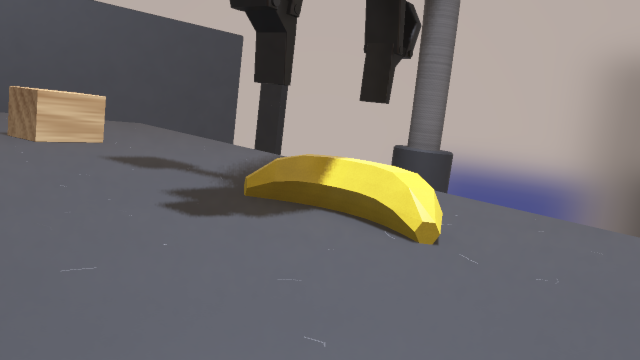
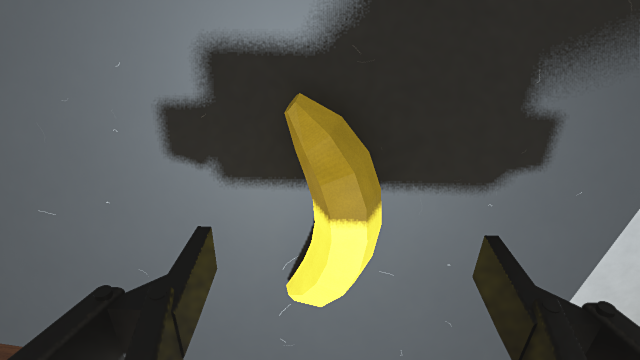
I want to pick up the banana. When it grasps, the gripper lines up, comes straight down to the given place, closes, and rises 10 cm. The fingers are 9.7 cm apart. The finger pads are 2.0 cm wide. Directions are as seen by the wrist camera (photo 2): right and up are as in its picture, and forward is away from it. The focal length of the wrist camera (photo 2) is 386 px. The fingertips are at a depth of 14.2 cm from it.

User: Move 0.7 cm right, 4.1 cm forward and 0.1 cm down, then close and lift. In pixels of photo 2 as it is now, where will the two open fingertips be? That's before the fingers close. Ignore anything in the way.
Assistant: [252, 234] and [456, 241]

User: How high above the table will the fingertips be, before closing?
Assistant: 2.9 cm

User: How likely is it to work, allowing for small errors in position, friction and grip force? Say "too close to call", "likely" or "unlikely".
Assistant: too close to call

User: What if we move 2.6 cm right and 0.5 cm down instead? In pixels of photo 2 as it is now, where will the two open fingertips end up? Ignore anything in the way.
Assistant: [286, 263] and [550, 271]

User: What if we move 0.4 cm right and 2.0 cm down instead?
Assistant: [224, 302] and [488, 311]

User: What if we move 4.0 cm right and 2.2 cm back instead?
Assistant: [324, 261] and [636, 271]

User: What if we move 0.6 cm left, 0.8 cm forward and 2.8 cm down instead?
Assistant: [204, 318] and [454, 326]

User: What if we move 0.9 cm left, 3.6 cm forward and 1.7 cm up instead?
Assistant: [215, 196] and [425, 203]

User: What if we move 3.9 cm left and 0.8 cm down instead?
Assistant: [109, 271] and [372, 279]

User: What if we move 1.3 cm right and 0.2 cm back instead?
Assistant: [247, 249] and [515, 258]
